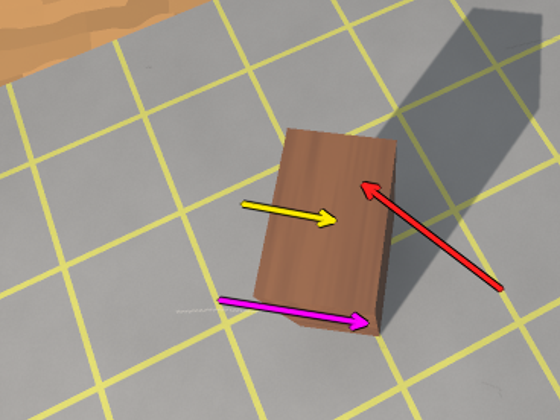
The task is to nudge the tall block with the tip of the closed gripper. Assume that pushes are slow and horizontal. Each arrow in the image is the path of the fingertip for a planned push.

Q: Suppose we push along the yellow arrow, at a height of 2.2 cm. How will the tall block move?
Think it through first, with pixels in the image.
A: The push goes from [243, 204] to [332, 220].
In the image, it goes mostly right.
The center of mass is at [340, 248]. Projected to the push's height, it's at [344, 259].
The push's line passes above the center of mass.
Pushing right, above the center of mass, turns it clockwise.
Answer: It slides, and turns clockwise by about 30° (seen from above).
